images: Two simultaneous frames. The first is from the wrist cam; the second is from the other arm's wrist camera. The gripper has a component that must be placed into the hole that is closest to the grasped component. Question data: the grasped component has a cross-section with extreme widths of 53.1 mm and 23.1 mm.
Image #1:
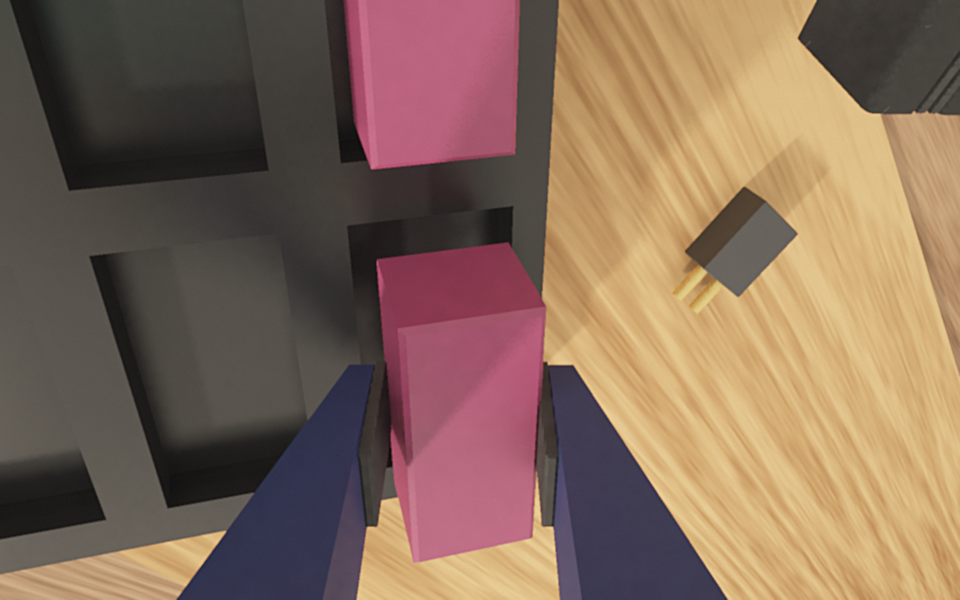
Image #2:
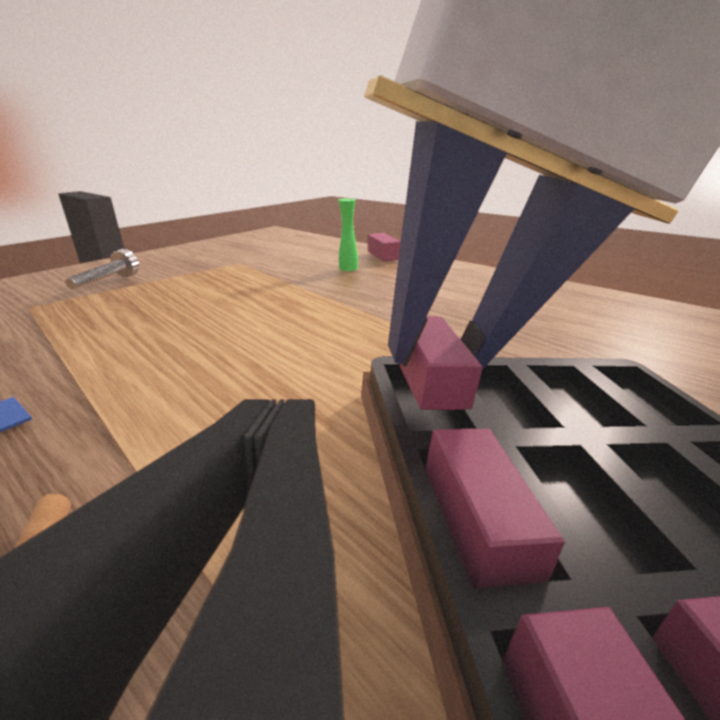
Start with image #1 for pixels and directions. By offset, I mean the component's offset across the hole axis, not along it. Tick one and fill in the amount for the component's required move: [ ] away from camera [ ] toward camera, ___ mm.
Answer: Away from camera, 2 mm
